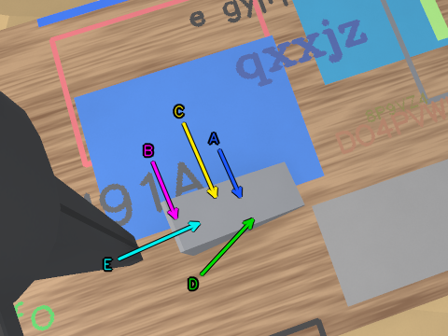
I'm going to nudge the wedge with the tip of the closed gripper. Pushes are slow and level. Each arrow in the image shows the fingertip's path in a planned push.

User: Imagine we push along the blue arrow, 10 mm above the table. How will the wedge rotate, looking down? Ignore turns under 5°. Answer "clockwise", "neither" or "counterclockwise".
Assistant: clockwise
